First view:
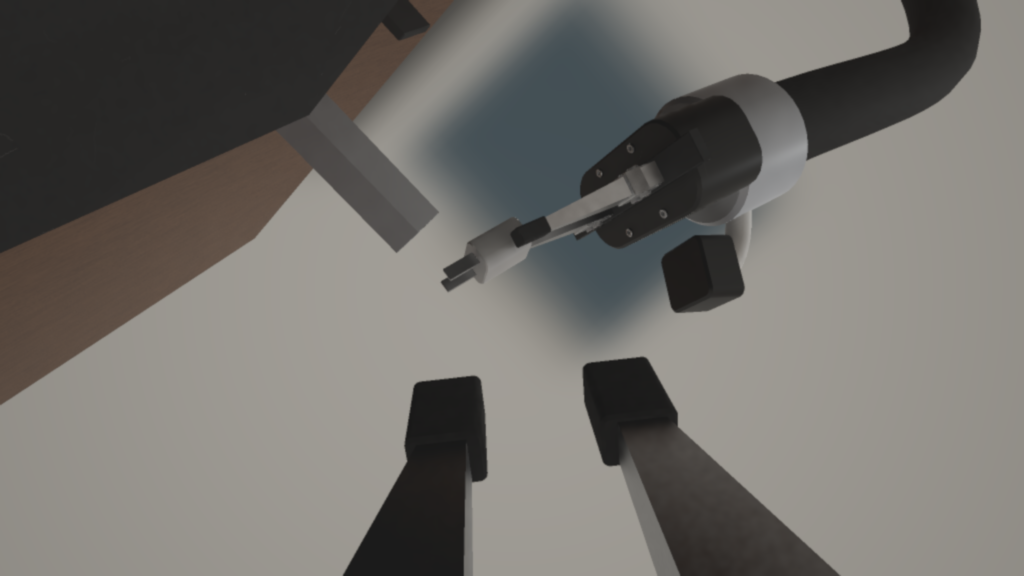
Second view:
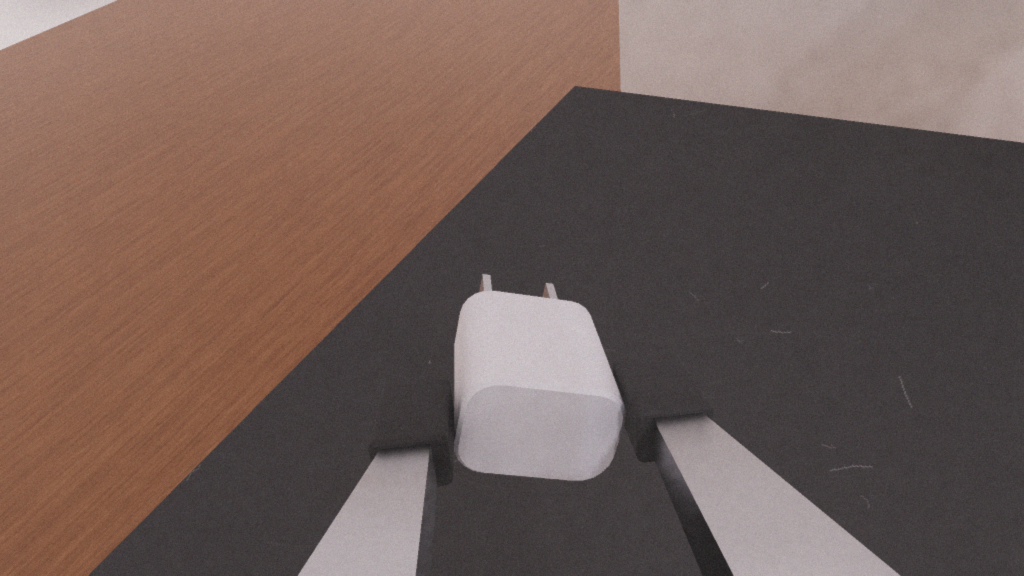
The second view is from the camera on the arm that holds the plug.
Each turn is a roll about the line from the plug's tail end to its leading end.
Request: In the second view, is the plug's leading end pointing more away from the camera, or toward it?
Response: away
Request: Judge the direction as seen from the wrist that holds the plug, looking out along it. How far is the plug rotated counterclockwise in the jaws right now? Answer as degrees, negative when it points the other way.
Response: -16
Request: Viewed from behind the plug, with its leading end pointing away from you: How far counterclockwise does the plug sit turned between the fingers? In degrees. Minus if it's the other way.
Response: -16
